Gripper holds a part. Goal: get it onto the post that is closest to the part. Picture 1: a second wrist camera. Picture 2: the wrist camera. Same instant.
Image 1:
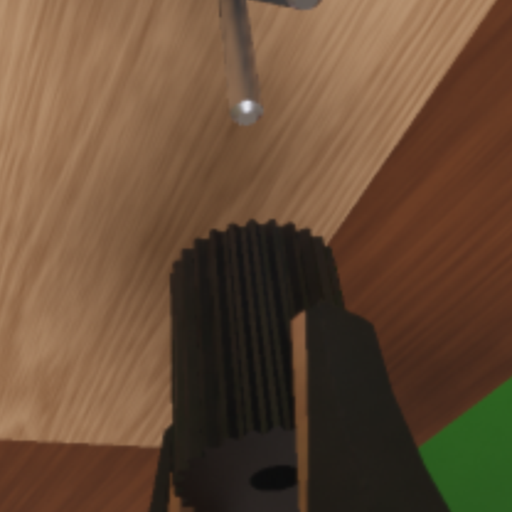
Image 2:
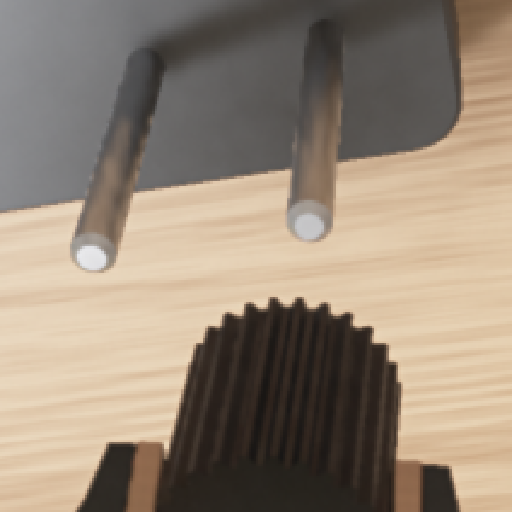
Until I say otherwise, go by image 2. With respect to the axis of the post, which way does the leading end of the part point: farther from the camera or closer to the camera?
closer
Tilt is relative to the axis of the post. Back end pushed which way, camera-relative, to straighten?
Toward the camera.
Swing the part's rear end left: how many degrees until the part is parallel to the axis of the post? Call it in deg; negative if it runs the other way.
-2.4
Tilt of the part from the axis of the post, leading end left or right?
right
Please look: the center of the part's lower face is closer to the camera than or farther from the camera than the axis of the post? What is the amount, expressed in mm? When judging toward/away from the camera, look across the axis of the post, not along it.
farther, 2.4 mm
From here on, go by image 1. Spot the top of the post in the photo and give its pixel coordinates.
(247, 118)
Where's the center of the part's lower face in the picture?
(253, 272)
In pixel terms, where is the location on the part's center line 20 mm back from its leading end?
(272, 444)
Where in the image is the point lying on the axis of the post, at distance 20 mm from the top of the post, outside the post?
(262, 233)
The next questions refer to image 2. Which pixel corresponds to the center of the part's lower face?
(295, 385)
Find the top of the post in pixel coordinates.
(309, 226)
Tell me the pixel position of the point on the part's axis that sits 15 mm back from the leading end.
(279, 485)
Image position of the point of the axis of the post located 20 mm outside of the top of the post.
(300, 329)
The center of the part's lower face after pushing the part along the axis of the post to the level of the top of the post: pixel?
(307, 245)
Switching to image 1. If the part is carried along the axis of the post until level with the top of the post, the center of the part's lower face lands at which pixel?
(234, 113)
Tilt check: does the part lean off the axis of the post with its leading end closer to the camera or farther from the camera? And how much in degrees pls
farther, 3.2°
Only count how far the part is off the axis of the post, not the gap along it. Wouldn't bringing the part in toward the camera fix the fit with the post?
No
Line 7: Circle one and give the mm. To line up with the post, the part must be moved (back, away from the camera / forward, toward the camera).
Back, away from the camera, 1.5 mm
